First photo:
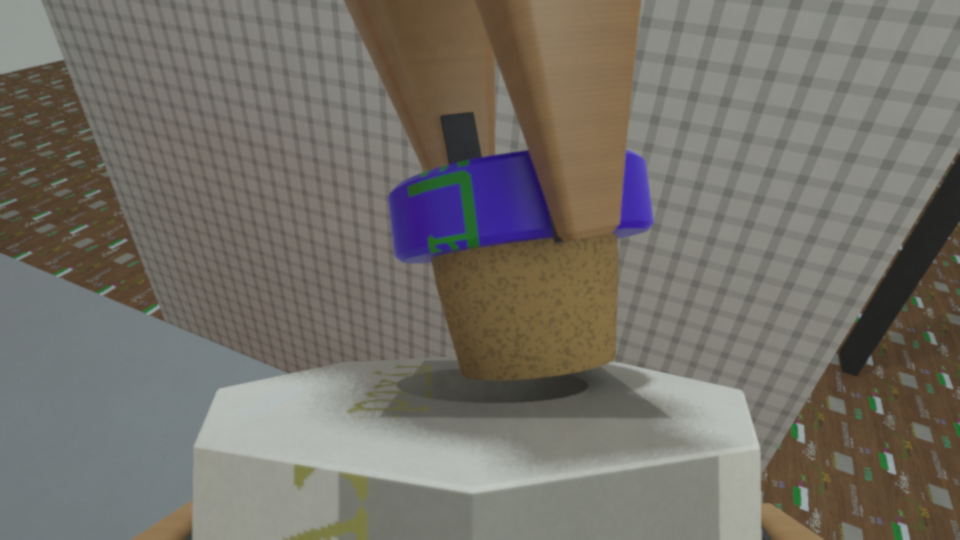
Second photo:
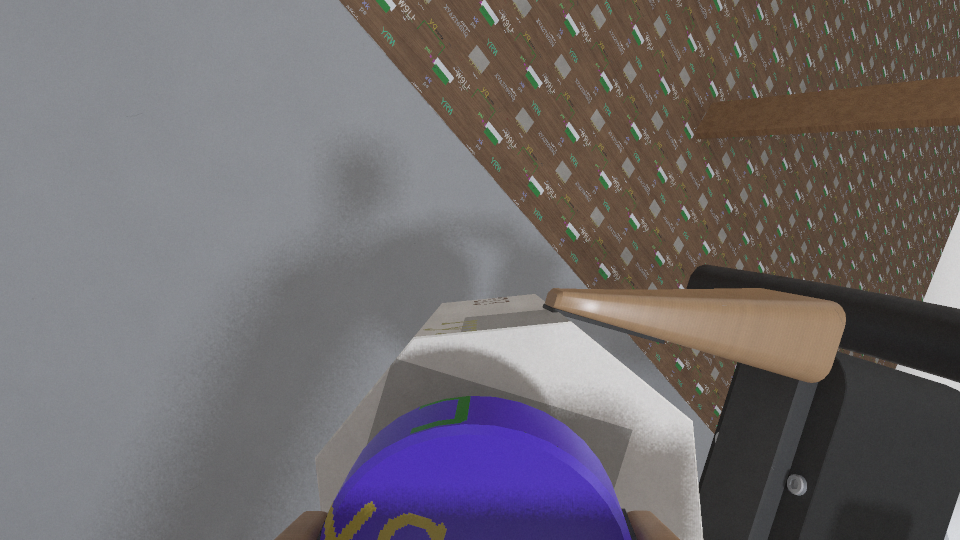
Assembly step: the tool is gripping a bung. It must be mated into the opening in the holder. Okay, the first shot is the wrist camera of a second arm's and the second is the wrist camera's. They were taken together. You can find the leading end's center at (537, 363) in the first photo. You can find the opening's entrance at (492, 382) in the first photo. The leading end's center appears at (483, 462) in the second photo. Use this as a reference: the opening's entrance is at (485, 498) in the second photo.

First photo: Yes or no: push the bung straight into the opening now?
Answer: No. Tilt the bung's rear end 7° right, pivoting on its leading end. Move the bung 8 mm left and 3 mm closer to the camera. Then push it straight in.
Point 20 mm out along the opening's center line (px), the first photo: (492, 265)
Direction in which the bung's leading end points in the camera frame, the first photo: [0.12, 0.99, -0.03]
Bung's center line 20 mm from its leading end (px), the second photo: (478, 524)
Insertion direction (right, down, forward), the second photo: [0.01, -0.03, 1.00]
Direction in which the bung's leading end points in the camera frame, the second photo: [0.04, -0.15, 0.99]
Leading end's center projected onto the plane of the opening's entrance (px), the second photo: (483, 457)
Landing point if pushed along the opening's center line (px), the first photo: (537, 379)
